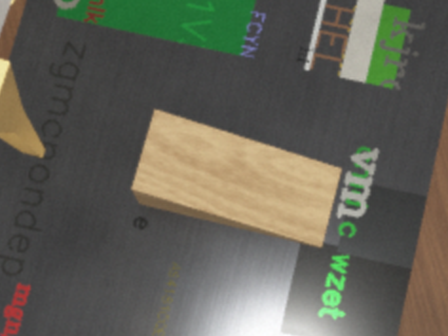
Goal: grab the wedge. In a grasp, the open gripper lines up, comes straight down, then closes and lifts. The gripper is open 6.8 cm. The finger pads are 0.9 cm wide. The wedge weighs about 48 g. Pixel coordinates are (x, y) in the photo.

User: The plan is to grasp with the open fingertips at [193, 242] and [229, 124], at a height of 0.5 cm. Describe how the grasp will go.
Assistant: It's held firmly, and lifts cleanly.
